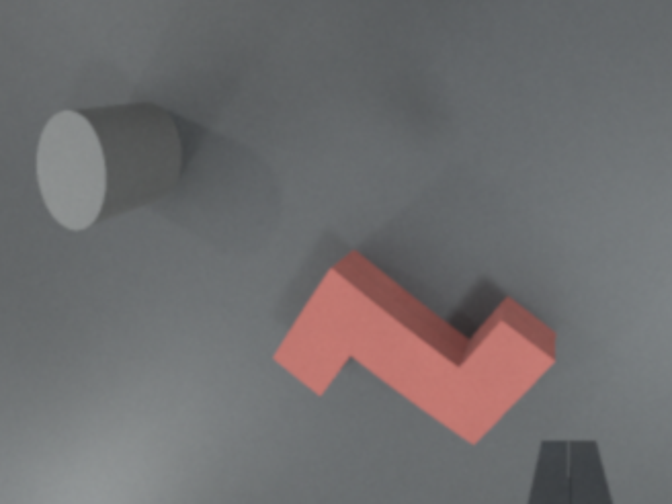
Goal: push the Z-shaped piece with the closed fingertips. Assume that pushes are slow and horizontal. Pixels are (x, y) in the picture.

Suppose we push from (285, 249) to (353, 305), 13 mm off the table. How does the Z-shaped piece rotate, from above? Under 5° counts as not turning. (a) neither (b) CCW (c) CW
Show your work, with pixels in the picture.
In the picture, it goes mostly right.
The center of mass is at (411, 347).
The push's line passes through the center of mass.
Pushing right, through the center of mass, slides it with almost no turn.
Answer: a
